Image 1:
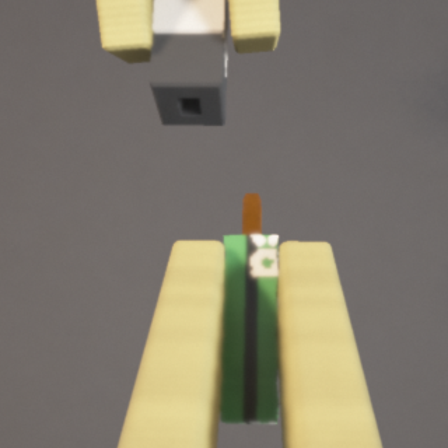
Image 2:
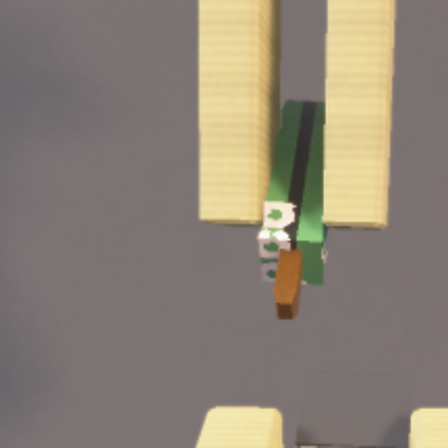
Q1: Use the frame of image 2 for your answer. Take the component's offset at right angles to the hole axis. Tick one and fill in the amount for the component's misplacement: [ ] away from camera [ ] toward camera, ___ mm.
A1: Away from camera, 2.7 mm

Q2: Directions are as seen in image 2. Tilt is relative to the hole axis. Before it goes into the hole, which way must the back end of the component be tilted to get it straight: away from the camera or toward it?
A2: The back end must be tilted 3° away from the camera.

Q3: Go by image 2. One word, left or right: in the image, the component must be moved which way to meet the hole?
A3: right

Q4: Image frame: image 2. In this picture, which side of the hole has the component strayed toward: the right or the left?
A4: It has strayed toward the left.

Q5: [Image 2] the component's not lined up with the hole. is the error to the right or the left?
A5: to the left
